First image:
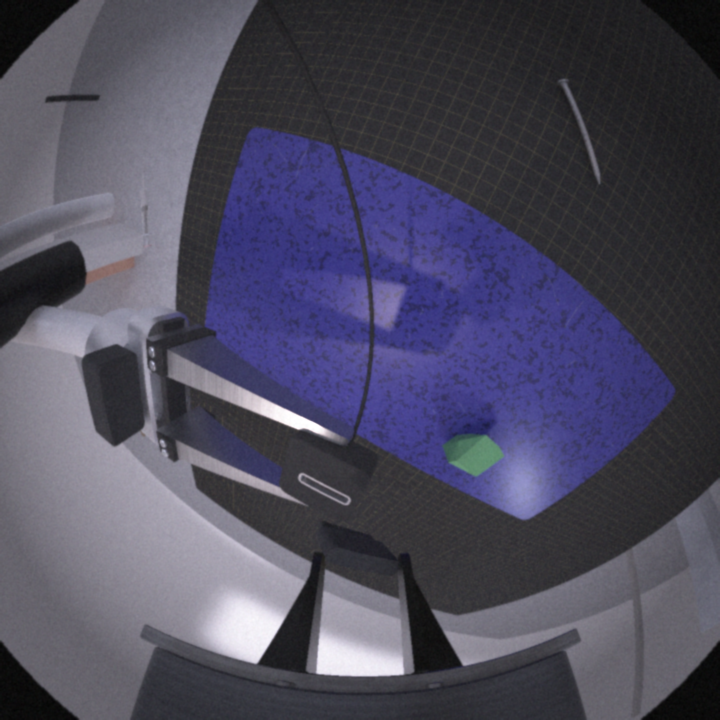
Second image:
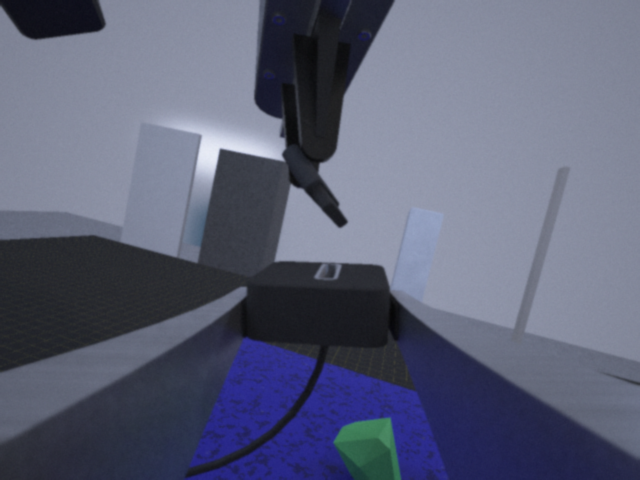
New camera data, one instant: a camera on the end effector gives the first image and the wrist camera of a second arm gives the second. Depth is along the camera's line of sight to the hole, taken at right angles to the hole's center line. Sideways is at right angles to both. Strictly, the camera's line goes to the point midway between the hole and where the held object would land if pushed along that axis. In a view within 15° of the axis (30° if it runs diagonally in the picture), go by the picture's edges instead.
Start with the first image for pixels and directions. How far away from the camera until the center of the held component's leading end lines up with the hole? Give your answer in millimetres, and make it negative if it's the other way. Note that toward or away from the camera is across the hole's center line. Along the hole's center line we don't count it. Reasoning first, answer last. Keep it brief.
The first image: leading end at (345, 532), hole at (323, 489)
The second image: leading end at (336, 216), hole at (329, 270)
Let g be the gap along the axis, d the offset away from the first image's camera, and s the offset to the right in the first image
s ≈ 17.7 mm
In the first image it looks 11.7 mm out along the axis: 0.76 g + 0.65 d - 0.06 s = 11.7
In the second image it looks 2.2 mm across the axis (right is positive): 0.99 d + 0.11 s = 2.2
Solving: g = 16.6 mm, d = 0.3 mm
Final answer: -0.3
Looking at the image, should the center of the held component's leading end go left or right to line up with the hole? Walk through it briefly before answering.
Leading end at (345, 532), hole at (323, 489)
Gap along the axis ≈ 16.5 mm
Pushed straight in, it lands at (357, 507)
Its miss has a component of 37.8 px right
Scale that way ≈ 2.14 px/mm
Offset = 37.8 / 2.14 = 17.7 mm
Final answer: Left
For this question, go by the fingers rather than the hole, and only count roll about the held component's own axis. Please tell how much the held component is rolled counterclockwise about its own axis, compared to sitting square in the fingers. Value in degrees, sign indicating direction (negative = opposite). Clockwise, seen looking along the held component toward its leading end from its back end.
-25
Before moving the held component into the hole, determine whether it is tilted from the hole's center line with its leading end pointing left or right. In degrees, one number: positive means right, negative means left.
-21
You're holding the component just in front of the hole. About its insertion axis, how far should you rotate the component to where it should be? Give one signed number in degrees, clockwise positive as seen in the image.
-6°
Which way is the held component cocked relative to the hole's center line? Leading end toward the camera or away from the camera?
Away
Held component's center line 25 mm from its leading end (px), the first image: (364, 561)
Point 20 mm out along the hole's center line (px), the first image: (305, 518)
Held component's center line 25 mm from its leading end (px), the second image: (302, 167)
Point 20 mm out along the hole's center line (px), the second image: (330, 208)
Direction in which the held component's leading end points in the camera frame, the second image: [0.51, 0.78, -0.36]
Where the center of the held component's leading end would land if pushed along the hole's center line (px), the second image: (335, 262)
